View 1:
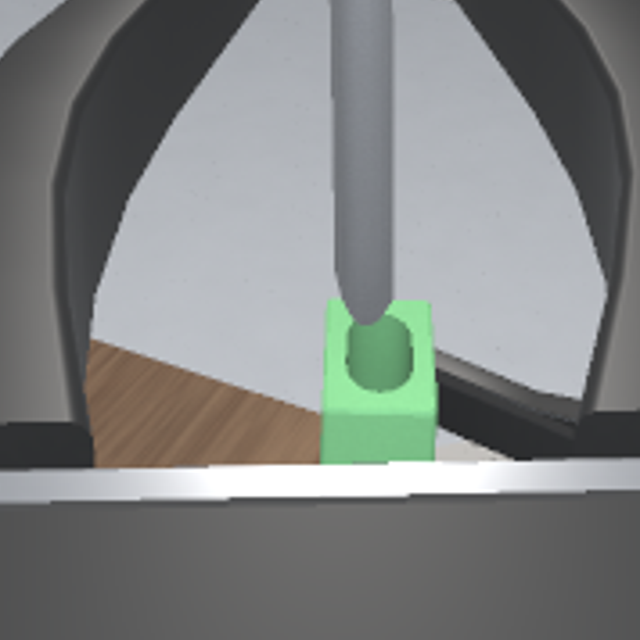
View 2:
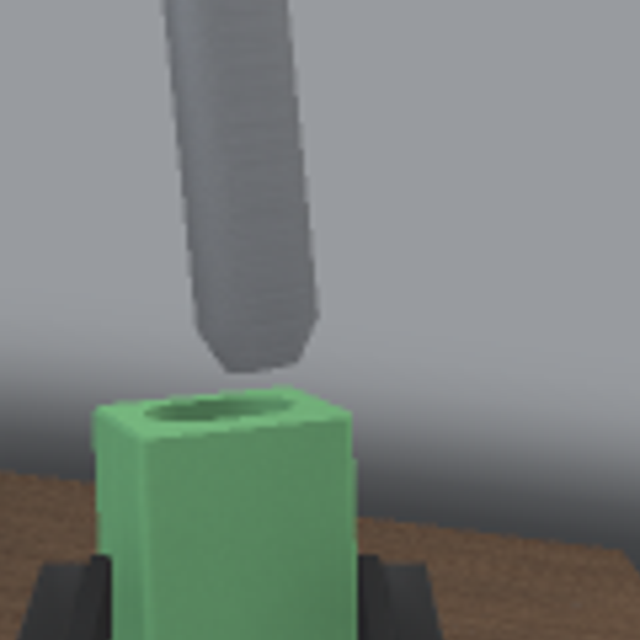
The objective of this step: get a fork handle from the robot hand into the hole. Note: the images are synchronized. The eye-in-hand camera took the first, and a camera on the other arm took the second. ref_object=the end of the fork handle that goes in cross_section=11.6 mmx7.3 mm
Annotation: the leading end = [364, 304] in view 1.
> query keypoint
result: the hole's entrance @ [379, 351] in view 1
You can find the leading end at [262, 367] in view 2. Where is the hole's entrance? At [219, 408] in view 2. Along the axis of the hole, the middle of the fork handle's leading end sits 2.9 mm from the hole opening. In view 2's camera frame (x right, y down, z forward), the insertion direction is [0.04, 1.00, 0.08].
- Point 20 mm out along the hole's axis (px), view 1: [385, 223]
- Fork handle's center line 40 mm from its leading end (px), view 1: [361, 56]
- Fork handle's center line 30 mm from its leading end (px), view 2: [228, 30]
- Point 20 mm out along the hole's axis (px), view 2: [210, 179]
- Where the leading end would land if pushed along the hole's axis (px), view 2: [263, 399]
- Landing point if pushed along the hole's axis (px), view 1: [363, 322]

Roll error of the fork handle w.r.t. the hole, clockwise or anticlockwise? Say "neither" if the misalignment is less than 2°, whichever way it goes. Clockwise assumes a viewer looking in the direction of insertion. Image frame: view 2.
Anticlockwise

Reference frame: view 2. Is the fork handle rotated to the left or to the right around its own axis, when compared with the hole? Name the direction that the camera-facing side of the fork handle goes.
Right

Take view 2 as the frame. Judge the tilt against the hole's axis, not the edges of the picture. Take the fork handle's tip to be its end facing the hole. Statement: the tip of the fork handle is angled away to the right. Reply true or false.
true

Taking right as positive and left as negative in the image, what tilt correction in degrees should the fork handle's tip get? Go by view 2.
-3.6°

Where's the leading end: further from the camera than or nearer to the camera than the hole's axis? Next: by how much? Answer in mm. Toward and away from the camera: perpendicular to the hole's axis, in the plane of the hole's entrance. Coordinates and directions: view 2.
Further, 3.7 mm

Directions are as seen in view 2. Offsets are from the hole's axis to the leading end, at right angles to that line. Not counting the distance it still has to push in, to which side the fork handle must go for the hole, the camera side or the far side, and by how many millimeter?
To the camera side, 3.7 mm.

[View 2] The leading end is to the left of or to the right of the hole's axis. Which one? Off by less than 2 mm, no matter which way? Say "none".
Right

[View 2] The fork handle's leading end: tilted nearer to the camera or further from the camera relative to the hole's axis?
Nearer

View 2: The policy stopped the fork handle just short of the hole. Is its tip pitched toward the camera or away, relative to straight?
Its tip is pitched toward the camera.
